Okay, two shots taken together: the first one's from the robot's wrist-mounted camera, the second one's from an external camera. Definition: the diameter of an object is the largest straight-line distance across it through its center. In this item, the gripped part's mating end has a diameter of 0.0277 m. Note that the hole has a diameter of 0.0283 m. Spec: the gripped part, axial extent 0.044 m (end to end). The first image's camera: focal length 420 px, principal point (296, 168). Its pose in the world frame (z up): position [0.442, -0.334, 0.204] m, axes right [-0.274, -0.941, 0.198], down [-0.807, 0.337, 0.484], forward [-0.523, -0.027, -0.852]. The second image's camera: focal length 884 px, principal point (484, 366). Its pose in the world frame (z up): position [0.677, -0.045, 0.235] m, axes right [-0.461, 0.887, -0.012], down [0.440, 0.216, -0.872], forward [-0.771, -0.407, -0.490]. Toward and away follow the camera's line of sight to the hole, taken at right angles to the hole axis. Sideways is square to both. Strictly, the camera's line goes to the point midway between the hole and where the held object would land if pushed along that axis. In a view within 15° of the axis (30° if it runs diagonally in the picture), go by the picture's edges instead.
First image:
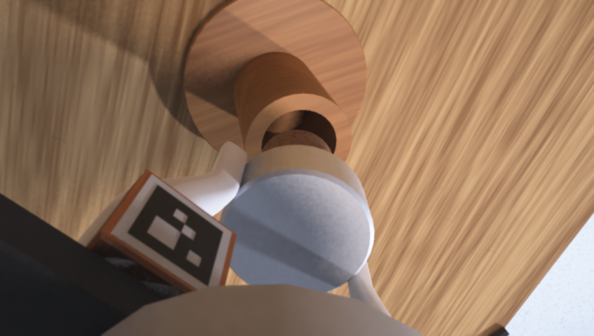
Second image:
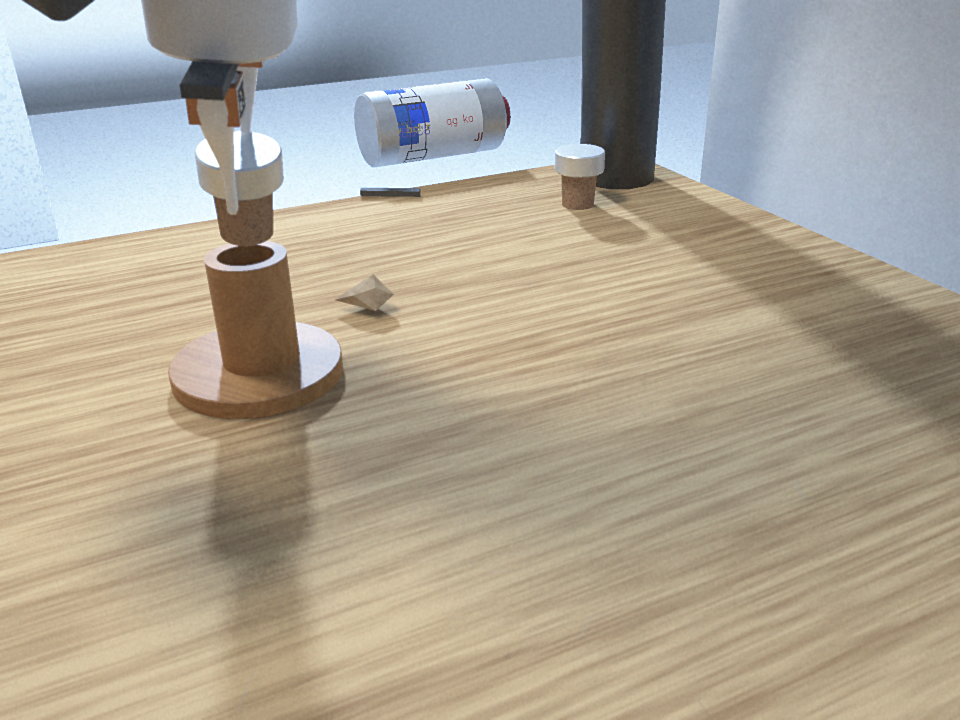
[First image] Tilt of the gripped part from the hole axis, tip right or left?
Right

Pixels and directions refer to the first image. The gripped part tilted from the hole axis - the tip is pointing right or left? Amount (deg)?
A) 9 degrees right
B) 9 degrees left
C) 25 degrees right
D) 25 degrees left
A

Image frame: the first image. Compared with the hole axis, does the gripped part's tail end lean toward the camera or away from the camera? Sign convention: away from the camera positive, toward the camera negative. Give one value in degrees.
-8

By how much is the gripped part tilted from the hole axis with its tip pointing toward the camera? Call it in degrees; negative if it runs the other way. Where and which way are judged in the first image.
-8

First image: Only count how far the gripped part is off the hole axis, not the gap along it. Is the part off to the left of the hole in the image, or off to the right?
It's off to the left.

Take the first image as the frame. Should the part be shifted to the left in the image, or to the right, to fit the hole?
It should be shifted to the right.
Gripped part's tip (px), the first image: (296, 164)
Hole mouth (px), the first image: (299, 145)
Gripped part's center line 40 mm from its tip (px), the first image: (296, 231)
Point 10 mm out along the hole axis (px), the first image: (305, 158)
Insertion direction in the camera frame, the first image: [-0.20, -0.48, 0.85]
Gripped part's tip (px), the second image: (247, 232)
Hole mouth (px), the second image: (245, 255)
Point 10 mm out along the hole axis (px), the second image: (242, 236)
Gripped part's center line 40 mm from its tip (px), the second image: (239, 157)
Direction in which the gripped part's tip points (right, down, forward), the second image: [-0.08, 0.76, 0.64]
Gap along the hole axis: 12.9 mm
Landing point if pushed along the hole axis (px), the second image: (250, 256)
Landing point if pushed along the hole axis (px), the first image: (289, 147)
